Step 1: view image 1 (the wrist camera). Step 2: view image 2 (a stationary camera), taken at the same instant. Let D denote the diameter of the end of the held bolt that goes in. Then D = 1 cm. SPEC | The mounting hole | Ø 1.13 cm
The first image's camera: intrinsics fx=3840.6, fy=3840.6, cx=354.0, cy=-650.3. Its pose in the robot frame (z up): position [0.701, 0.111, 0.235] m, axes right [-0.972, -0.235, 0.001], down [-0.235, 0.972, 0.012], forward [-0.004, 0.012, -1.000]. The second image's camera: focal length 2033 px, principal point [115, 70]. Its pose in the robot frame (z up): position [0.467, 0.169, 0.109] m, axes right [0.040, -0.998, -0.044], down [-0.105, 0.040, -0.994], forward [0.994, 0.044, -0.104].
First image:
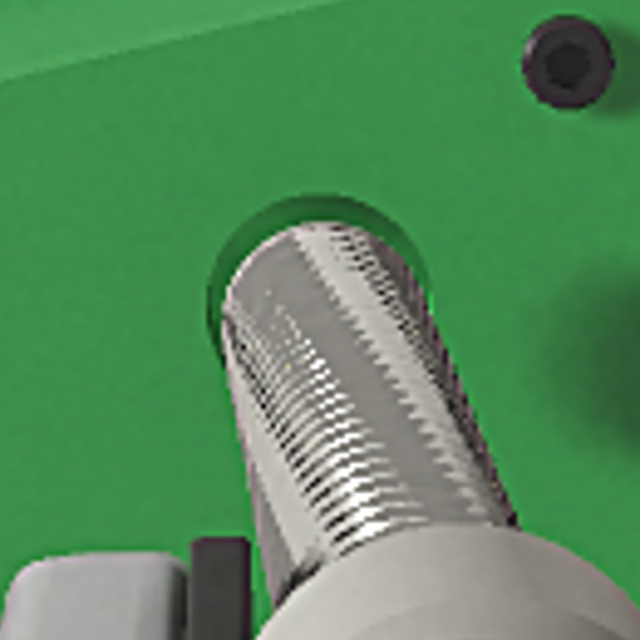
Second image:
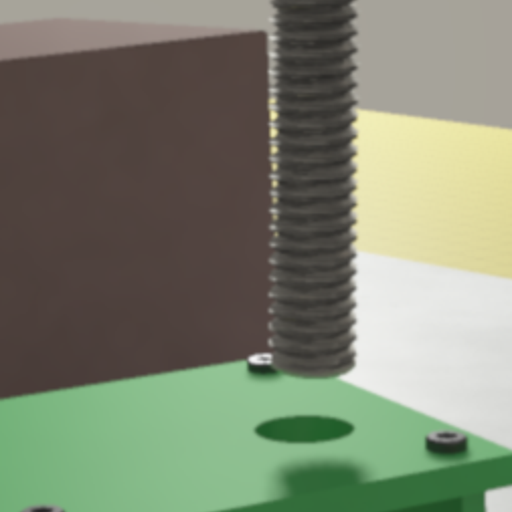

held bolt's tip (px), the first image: [322, 320]
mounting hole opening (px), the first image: [319, 307]
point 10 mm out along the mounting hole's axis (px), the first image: [317, 362]
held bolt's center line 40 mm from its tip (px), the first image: [402, 585]
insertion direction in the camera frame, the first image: [0.00, -0.01, 1.00]
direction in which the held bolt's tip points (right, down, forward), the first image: [-0.08, 0.00, 1.00]
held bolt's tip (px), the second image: [313, 366]
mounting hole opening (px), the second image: [304, 429]
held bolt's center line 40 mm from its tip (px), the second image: [314, 15]
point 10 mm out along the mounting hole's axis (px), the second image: [301, 342]
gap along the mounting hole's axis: 7 mm
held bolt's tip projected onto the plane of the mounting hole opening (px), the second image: [315, 428]
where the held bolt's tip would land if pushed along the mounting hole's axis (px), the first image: [323, 282]
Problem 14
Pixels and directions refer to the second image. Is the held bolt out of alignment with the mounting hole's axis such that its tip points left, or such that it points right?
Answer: left
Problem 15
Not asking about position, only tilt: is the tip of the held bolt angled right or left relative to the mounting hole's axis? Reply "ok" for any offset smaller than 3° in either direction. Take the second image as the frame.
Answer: ok
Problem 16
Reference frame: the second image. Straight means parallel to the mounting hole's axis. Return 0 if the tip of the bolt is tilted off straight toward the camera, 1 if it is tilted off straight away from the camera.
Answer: 1
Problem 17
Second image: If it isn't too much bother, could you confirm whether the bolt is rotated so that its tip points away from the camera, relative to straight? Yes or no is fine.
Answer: Yes
